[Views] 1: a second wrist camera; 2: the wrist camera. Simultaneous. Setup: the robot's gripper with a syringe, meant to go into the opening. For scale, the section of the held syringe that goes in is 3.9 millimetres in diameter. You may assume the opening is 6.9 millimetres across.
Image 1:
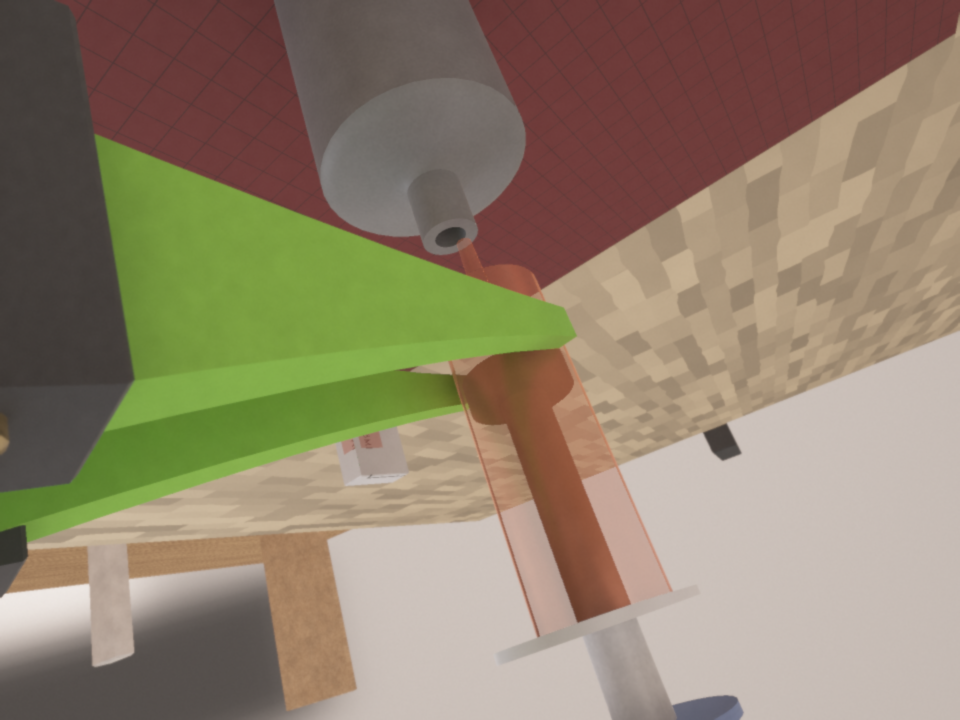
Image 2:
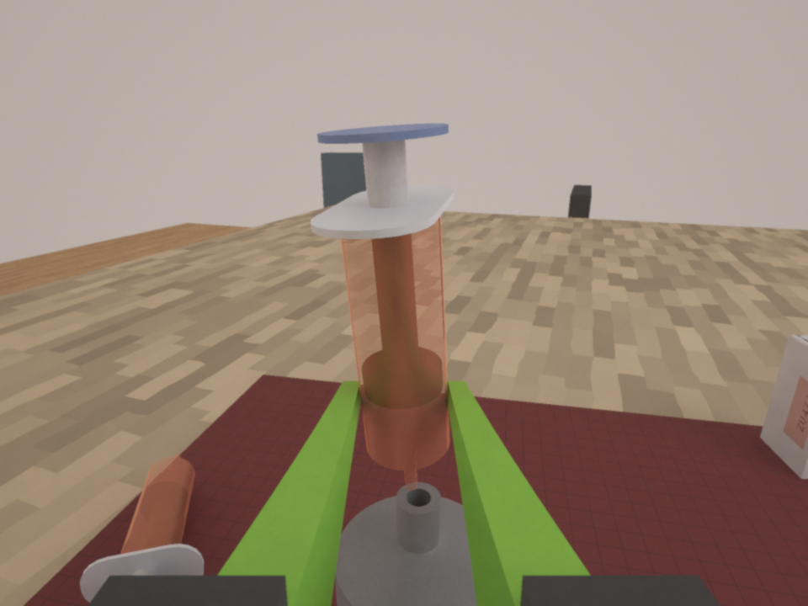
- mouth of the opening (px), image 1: (450, 237)
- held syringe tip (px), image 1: (463, 242)
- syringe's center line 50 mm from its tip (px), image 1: (545, 457)
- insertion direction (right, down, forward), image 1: [-0.30, -0.88, 0.37]
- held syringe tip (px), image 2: (411, 486)
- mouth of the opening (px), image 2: (418, 497)
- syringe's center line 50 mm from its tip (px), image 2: (398, 322)
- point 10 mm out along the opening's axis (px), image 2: (418, 467)
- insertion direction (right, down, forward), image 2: [0.00, 0.94, 0.33]
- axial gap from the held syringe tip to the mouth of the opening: 3 mm
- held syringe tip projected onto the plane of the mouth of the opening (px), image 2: (411, 494)
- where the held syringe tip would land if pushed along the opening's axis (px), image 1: (460, 233)
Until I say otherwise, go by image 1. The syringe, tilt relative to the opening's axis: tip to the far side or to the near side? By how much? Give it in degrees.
far side, 5°
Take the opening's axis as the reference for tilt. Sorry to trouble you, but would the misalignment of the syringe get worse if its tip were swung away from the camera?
Yes
